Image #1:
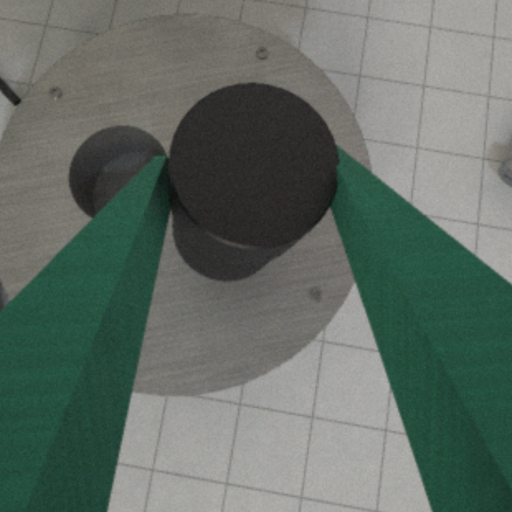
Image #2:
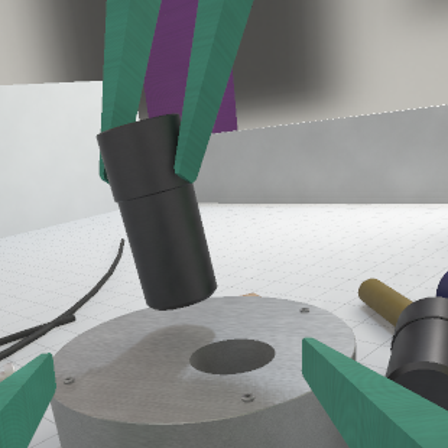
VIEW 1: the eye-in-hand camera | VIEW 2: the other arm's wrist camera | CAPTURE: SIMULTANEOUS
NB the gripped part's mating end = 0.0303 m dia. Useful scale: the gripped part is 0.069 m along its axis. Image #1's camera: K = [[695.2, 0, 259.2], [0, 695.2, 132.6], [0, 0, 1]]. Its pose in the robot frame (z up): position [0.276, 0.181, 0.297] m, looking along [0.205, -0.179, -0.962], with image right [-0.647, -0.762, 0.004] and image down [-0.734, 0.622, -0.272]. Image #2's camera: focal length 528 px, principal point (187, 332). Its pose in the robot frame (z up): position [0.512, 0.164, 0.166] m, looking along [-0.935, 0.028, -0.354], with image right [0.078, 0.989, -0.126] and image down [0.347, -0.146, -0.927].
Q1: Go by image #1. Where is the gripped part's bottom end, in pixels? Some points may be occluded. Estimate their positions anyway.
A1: (226, 227)
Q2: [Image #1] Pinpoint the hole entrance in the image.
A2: (119, 174)
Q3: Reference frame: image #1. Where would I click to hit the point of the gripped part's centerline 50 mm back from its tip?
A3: (244, 186)
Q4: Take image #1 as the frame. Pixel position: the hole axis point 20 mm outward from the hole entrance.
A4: (105, 158)
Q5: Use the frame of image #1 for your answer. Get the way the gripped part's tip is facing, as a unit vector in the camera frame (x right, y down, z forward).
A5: [-0.12, 0.30, 0.94]
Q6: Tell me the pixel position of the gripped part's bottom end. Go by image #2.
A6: (182, 299)
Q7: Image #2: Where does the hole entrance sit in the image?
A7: (232, 355)
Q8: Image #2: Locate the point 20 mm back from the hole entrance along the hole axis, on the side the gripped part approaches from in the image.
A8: (226, 303)
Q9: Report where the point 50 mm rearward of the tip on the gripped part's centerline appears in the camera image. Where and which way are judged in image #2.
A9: (151, 177)
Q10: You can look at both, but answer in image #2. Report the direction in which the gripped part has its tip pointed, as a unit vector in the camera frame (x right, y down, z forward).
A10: [0.24, 0.92, 0.31]
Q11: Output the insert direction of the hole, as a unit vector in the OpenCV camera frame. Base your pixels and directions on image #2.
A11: [0.13, 0.93, 0.35]
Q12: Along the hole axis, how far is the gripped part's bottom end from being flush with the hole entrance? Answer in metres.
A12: 0.0128 m
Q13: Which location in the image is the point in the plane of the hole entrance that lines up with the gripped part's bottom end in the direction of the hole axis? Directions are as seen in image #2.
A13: (186, 327)
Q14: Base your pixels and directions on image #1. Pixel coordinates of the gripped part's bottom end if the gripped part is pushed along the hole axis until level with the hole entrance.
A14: (228, 233)
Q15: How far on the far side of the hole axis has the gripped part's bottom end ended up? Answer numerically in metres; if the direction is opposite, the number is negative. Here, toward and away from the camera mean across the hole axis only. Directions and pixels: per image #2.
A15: 0.0344
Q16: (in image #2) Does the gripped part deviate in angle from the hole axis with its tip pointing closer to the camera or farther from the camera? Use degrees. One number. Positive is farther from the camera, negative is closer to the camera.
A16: -3
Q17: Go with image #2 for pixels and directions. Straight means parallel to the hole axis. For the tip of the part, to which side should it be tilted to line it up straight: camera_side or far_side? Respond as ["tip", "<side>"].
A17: ["tip", "far_side"]
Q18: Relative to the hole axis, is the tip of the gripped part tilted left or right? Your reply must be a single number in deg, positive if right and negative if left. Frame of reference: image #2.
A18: 7
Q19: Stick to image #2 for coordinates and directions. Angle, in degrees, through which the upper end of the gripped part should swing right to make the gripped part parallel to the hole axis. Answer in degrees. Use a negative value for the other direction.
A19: 7
